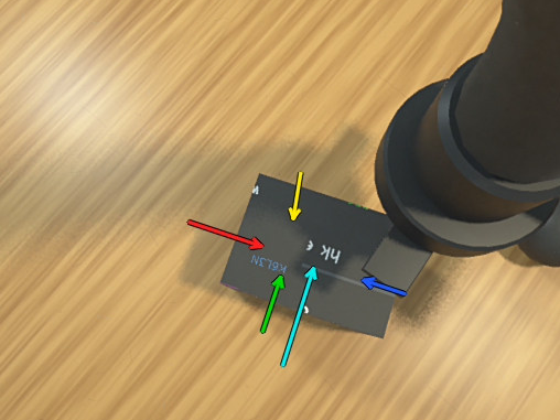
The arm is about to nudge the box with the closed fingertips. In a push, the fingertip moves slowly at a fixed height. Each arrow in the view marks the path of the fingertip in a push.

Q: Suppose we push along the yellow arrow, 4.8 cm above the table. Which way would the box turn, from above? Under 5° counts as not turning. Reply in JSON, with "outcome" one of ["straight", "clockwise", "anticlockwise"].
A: {"outcome": "anticlockwise"}
